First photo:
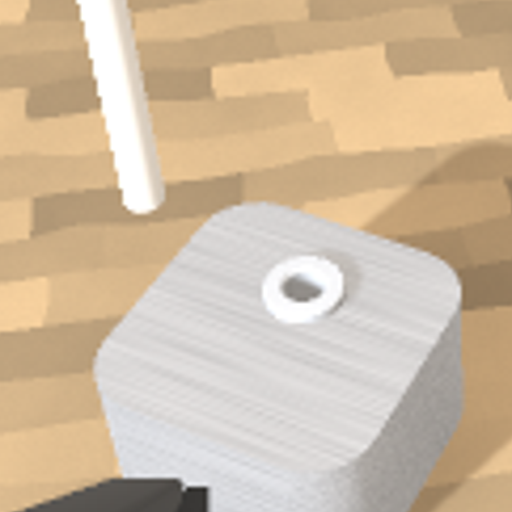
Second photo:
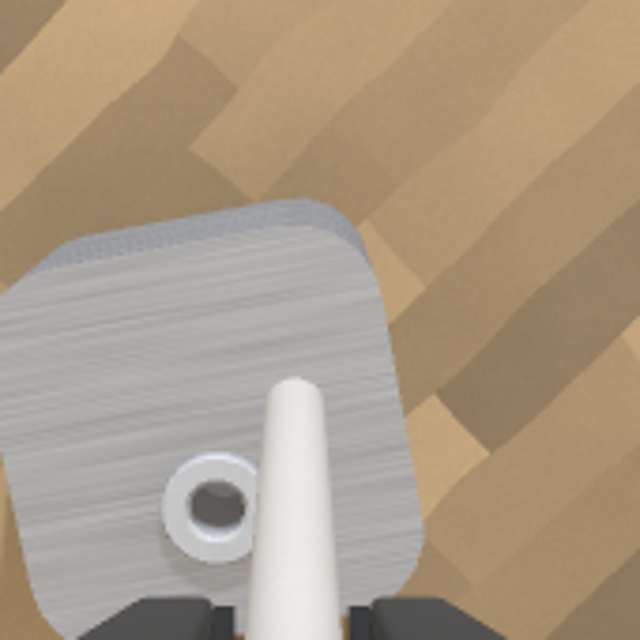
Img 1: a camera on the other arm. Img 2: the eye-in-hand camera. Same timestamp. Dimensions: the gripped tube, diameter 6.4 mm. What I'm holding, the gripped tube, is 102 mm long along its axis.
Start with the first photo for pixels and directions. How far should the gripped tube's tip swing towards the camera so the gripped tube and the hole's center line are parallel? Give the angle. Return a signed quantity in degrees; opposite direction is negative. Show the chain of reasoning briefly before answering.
Tip at (145, 198)
30 mm back along its center line: (113, 49)
If it were straight, that would be at (113, 49)
The difference has a component of 0.0 px closer to the camera
At about 4.14 px/mm, that's 0.0 / 4.14 = 0.0 mm
Its tail end leans asin(0.0 / 30) = 0° that way
Final answer: 0

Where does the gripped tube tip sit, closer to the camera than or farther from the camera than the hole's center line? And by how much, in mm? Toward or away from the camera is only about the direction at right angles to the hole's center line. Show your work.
The first photo: tip at (145, 198), hole at (304, 284)
The second photo: tip at (294, 407), hole at (216, 511)
Let g be the gap along the axis, d the offset away from the first photo's camera, and s the offset to the right in the first photo
s ≈ -23.5 mm
In the first photo it looks 16.8 mm out along the axis: 0.69 g + 0.73 d + 0.05 s = 16.8
In the second photo it looks 6.3 mm across the axis (right is positive): 0.85 d - 0.52 s = 6.3
Solving: g = 33.4 mm, d = -7.0 mm
Final answer: Closer, 7.0 mm

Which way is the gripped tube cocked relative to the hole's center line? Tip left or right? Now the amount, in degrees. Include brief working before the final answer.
Tip at (145, 198)
30 mm back along its center line: (113, 49)
If it were straight, that would be at (113, 49)
The difference has a component of 0.0 px right
At about 7.11 px/mm, that's 0.0 / 7.11 = 0.0 mm
Its tail end leans asin(0.0 / 30) = 0° that way
Final answer: 0°
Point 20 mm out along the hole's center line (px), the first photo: (294, 204)
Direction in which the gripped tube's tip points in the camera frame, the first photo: [0.00, 0.75, 0.66]
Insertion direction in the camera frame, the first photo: [0.00, 0.75, 0.66]
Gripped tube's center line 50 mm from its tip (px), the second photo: (293, 578)
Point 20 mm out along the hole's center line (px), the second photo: (207, 565)
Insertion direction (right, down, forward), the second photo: [0.00, -0.14, 0.99]
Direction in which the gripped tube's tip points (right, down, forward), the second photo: [0.00, -0.14, 0.99]
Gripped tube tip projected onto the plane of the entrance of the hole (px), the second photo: (295, 343)
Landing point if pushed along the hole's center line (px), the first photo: (174, 337)

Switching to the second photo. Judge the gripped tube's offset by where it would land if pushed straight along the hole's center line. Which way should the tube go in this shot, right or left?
It should go left.

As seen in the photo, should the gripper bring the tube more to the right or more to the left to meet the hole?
It should bring it more to the left.
